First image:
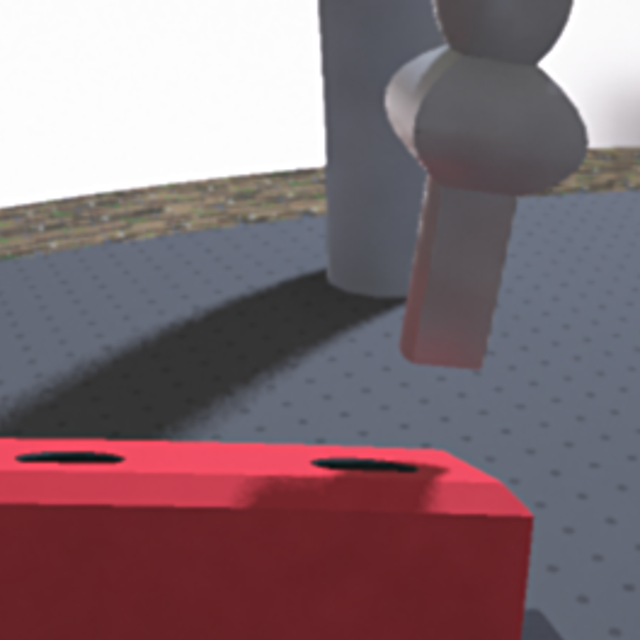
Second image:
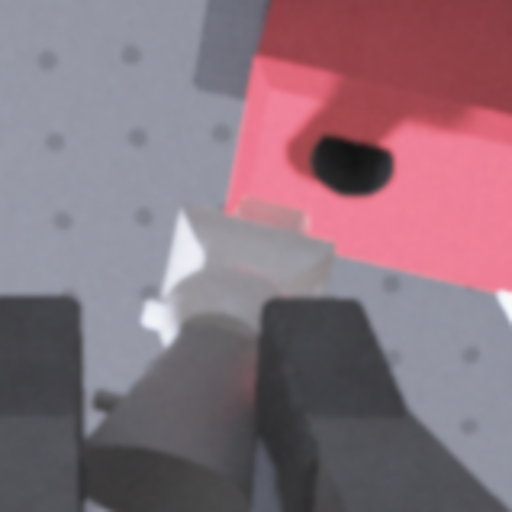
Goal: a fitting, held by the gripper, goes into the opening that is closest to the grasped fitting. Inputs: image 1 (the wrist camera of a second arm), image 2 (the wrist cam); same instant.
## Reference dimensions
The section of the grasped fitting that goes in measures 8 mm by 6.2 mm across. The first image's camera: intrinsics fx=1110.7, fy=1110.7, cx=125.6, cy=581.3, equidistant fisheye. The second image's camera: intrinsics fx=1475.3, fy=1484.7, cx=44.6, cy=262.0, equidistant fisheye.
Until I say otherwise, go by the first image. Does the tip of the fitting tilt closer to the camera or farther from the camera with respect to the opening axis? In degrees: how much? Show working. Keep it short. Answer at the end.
If it were straight, the fitting would be seen about 88° from end-on
It's seen about 67° from end-on
Its tail end leans 88 - 67 = 21° closer to the camera, so its tip points farther from the camera
=> 21° farther
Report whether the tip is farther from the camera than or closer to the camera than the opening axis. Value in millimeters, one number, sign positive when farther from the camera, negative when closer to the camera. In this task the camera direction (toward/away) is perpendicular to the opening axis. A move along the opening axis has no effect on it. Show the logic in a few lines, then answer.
The first image: tip at [441, 356], opening at [364, 465]
The second image: tip at [271, 221], opening at [352, 163]
Let g be the gap along the axis, d the offset away from the first image's camera, and s the offset to the right in the first image
s ≈ 6.4 mm
In the first image it looks 10.3 mm out along the axis: 0.99 g + 0.14 d = 10.3
In the second image it looks 7.5 mm out along the axis: 0.57 g + 0.78 d - 0.25 s = 7.5
Solving: g = 9.8 mm, d = 4.5 mm
=> 4.5
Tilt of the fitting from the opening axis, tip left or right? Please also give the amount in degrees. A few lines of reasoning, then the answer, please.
Tip at [441, 356]
30 mm back along its center line: [498, 28]
If it were straight, that would be at [448, 31]
The difference has a component of 43.0 px right
At about 11.6 px/mm, that's 43.0 / 11.6 = 3.7 mm
Its tail end leans asin(3.7 / 30) = 7° that way, so its tip points left
=> 7° left
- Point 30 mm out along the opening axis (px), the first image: [376, 124]
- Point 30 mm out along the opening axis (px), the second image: [319, 343]
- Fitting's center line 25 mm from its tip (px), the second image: [242, 291]
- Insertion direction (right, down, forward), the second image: [0.26, -0.61, 0.75]
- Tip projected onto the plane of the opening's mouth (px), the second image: [284, 168]
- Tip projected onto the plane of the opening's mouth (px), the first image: [434, 463]
